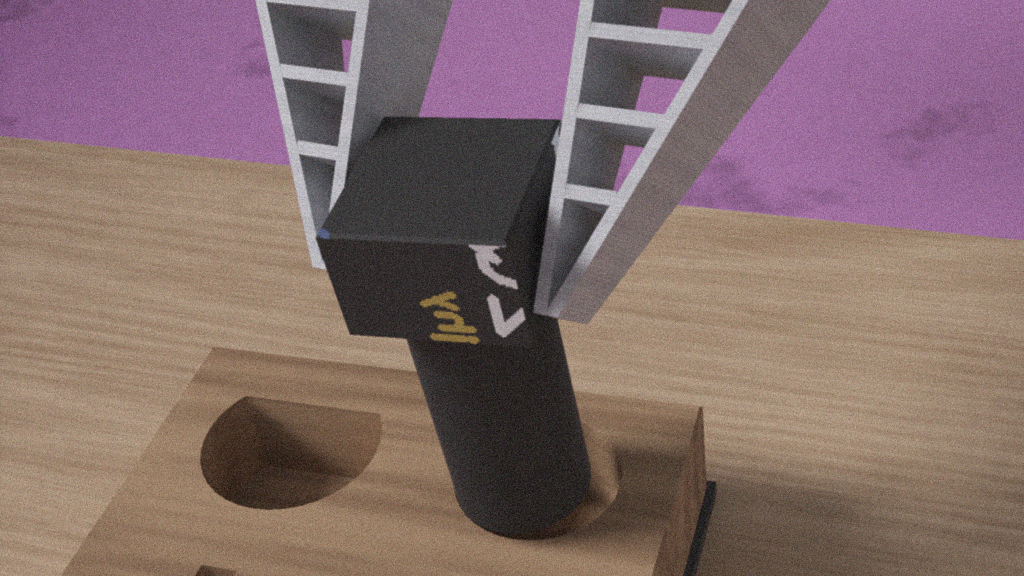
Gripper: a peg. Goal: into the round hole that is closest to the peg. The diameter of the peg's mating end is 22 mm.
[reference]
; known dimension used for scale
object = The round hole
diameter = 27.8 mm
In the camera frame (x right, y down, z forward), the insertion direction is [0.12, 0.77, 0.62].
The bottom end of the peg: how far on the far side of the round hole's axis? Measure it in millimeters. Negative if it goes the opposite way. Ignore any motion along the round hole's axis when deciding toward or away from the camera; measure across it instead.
-3.9
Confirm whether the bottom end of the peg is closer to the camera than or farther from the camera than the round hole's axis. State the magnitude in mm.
Closer, 3.9 mm
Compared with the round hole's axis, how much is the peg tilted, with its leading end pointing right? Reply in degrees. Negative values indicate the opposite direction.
4
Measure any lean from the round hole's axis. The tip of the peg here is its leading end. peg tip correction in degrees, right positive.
-4
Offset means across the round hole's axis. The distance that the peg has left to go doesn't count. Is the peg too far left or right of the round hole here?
left
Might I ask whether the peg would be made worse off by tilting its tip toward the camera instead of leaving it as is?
No
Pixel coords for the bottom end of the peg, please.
(523, 479)
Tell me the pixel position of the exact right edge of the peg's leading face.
(590, 465)
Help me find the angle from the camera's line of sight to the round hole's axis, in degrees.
44°
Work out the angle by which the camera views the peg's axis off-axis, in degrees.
42°
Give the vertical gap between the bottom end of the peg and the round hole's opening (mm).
3.7 mm
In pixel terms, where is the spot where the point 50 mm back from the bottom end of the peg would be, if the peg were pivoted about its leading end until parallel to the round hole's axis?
(483, 231)
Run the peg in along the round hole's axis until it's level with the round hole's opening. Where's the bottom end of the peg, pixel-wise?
(526, 495)
